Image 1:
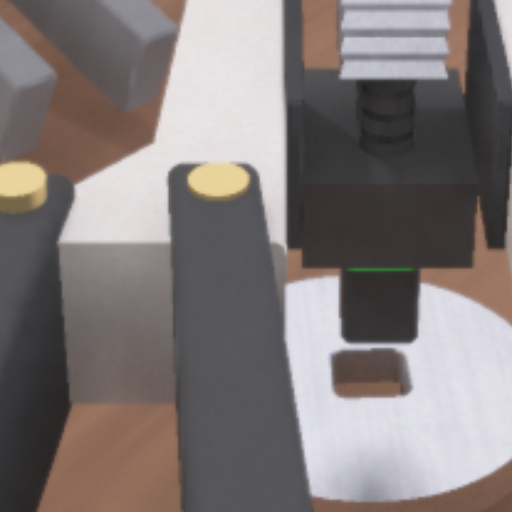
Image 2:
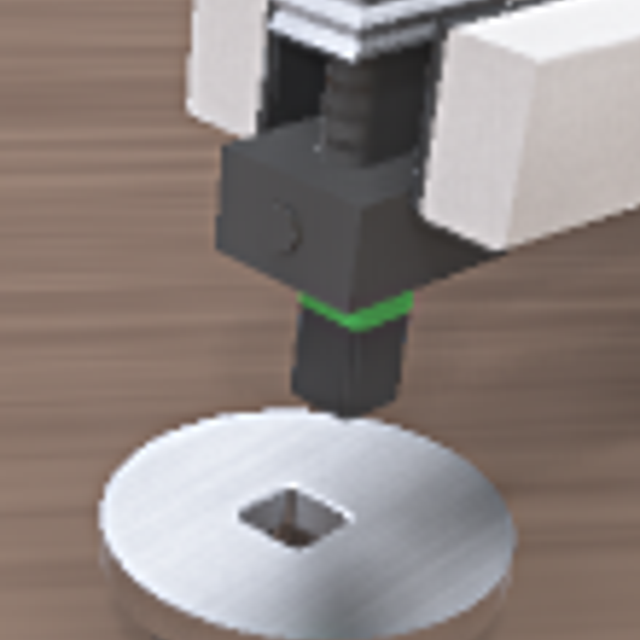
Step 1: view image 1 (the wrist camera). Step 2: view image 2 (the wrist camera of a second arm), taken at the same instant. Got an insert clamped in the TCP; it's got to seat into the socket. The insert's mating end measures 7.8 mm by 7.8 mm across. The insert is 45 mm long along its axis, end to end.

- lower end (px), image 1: [377, 321]
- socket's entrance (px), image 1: [370, 372]
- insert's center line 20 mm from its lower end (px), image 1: [383, 155]
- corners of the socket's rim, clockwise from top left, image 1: [329, 351], [403, 348], [412, 395], [335, 397]
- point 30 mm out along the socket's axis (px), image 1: [376, 129]
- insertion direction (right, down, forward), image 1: [0.00, 0.89, 0.46]
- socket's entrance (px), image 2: [294, 516]
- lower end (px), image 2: [343, 395]
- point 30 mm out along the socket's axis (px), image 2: [319, 219]
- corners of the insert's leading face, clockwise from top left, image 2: [283, 391], [341, 368], [402, 400], [345, 425]
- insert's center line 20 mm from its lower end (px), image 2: [370, 189]
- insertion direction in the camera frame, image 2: [-0.03, 0.78, 0.63]
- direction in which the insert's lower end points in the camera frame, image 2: [-0.06, 0.79, 0.61]
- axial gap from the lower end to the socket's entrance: 10.8 mm
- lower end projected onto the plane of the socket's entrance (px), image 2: [333, 493]
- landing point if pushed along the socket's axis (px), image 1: [375, 406]
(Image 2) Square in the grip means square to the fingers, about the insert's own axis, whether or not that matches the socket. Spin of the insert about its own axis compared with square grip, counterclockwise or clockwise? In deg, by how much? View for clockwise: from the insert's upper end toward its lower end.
0°
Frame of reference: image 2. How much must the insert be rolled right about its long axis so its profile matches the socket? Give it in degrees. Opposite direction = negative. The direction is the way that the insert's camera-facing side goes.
3
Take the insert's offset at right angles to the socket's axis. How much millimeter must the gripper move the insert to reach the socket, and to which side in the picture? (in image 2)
3.5 mm to the left
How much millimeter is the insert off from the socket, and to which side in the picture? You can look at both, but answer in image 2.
3.5 mm to the right
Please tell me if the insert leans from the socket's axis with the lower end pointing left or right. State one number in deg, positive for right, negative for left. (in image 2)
-1
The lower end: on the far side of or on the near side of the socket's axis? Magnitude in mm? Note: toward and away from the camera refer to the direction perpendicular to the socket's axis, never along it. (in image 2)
far side, 4.5 mm
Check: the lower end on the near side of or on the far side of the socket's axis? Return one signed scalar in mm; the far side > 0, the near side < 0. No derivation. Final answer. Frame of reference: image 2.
4.5
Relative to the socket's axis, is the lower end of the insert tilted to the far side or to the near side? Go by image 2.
near side
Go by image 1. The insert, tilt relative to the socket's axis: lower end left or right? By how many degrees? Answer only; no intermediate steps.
0°
